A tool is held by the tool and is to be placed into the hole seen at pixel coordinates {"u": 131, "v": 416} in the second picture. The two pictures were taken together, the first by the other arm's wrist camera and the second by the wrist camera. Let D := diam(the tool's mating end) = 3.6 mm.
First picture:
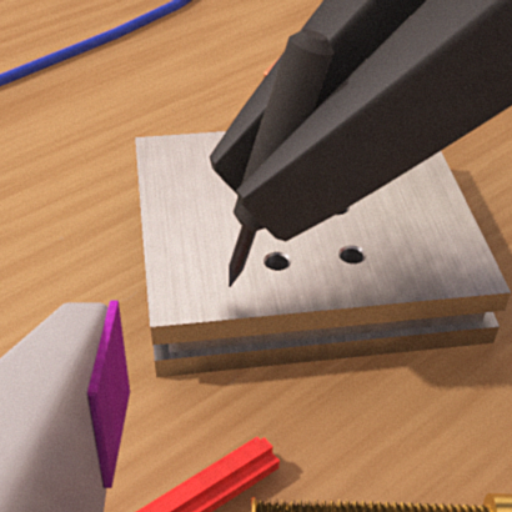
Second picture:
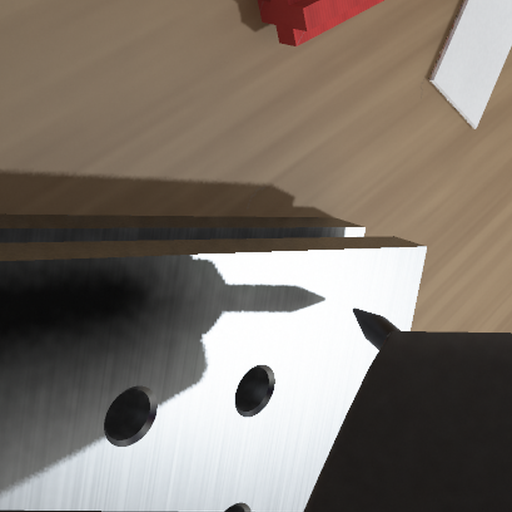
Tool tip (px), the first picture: (229, 286)
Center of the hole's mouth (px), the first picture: (352, 254)
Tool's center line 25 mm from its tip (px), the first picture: (262, 188)
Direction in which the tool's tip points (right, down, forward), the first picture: [-0.30, 0.78, 0.56]
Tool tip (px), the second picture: (354, 309)
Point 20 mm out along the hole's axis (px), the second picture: (273, 486)
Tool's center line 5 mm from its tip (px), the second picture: (374, 327)
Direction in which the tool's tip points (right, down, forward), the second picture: [-0.61, -0.43, 0.66]
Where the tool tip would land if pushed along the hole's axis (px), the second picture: (336, 303)
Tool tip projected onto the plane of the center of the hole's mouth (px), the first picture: (229, 295)

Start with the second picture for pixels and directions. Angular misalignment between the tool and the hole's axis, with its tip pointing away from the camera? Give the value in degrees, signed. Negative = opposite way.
13

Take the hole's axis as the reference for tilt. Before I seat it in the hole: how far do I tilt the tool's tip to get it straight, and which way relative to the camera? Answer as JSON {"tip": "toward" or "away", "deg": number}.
{"tip": "toward", "deg": 13}

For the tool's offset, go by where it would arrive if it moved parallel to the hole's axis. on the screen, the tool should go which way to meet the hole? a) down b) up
a

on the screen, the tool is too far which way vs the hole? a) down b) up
b

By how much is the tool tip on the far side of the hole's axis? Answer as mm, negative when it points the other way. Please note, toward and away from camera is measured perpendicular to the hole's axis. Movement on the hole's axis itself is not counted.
24.4

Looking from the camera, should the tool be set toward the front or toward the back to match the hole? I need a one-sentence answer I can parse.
It should be set toward the front.

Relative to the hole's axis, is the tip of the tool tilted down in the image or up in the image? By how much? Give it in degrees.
15 degrees up

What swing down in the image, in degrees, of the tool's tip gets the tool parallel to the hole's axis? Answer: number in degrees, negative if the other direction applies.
15
